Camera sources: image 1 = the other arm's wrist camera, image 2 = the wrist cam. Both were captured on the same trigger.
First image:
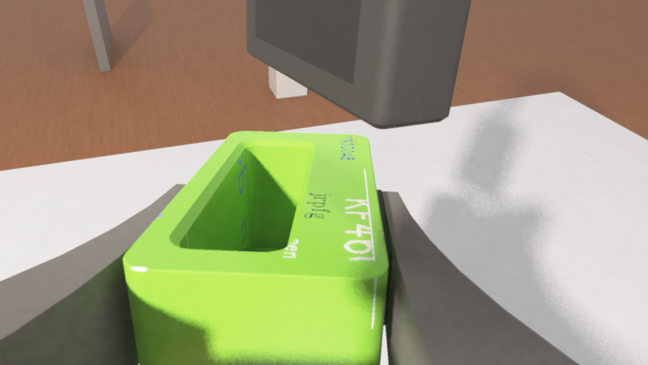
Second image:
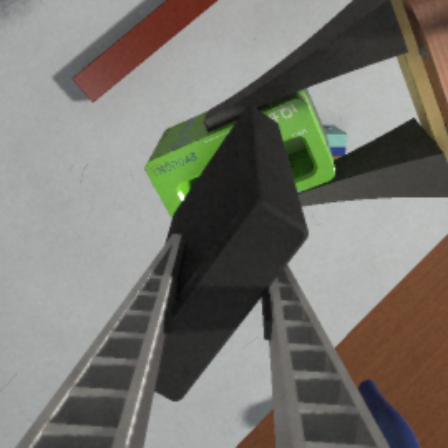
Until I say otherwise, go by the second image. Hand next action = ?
Swing the gripped drive's back end 2.6 degrees left and 5.3 degrees farther from the camera, pivoting on its tip. Turn it 31.6 degrees clockwise, as seen from its back end. Shift the gripped drive 8.7 mm right and 10.3 mm farther from the camera. Then guide it straight in.

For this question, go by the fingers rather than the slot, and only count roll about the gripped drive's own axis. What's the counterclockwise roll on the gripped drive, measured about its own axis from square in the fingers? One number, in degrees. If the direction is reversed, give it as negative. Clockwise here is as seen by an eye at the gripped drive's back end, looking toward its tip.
-30.0

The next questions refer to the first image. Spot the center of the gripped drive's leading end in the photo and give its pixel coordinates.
[328, 81]

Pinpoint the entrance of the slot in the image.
[260, 179]

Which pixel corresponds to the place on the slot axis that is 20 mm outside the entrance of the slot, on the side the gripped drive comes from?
[257, 80]

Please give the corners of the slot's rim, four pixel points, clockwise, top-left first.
[246, 140], [311, 142], [284, 248], [172, 243]

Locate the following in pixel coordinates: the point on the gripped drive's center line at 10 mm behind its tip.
[332, 27]

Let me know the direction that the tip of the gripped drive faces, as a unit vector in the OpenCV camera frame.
[-0.07, 0.89, 0.44]

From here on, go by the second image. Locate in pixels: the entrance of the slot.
[245, 179]

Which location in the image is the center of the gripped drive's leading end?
[224, 171]

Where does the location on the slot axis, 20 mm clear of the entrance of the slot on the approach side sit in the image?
[243, 200]

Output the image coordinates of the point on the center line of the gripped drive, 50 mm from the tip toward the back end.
[220, 223]

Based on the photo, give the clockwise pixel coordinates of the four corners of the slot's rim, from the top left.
[177, 186], [300, 136], [316, 171], [195, 219]

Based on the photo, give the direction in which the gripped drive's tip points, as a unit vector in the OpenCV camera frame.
[0.04, -0.33, 0.94]

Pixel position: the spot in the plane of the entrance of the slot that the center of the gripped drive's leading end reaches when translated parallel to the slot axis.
[228, 152]

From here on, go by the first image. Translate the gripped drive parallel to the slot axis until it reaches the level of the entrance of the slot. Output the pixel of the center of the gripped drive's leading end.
[326, 179]

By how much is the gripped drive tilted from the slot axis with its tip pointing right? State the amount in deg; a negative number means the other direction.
-2.4

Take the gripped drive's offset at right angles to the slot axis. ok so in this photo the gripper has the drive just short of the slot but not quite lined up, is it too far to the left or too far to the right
too far to the right

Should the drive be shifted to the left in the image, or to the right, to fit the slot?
It should be shifted to the left.
